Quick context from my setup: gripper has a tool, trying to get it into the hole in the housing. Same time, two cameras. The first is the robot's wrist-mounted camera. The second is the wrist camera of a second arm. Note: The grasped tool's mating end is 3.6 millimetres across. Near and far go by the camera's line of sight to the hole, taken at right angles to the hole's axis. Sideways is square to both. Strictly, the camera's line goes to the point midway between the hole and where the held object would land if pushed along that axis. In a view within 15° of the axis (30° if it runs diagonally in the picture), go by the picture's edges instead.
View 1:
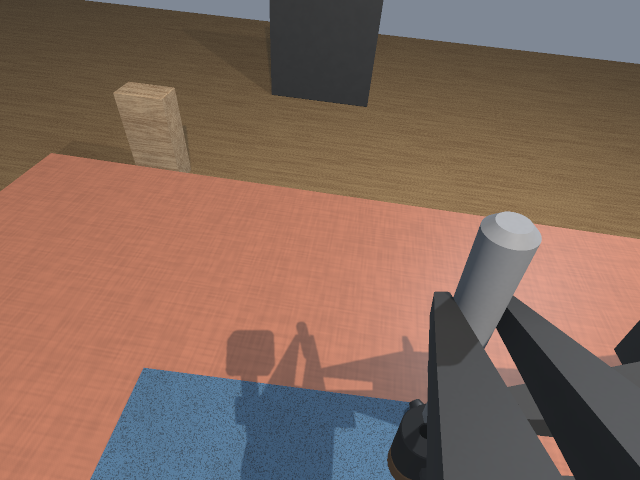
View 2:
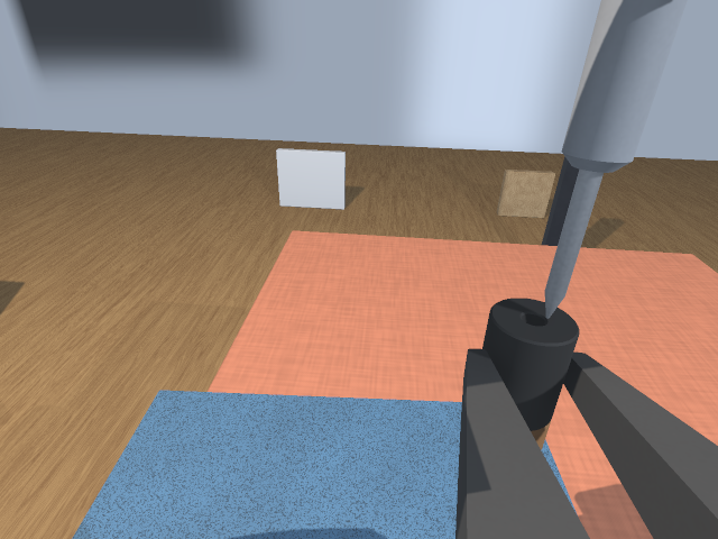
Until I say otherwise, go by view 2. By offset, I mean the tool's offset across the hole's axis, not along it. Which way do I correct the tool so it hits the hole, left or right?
left
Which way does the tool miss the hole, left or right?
right
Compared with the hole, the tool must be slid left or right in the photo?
Left
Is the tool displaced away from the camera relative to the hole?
Yes
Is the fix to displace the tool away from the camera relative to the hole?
No
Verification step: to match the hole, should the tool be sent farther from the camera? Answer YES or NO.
NO
